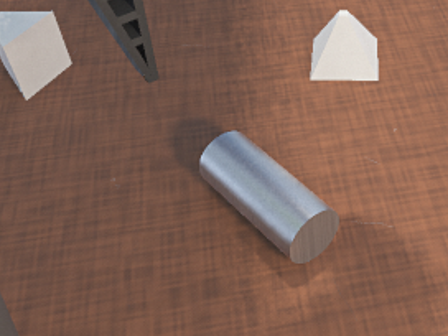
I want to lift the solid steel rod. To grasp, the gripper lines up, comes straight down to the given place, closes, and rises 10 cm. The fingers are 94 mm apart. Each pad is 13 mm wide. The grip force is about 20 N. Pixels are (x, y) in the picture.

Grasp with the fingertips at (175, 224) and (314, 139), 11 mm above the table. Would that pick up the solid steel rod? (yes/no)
yes
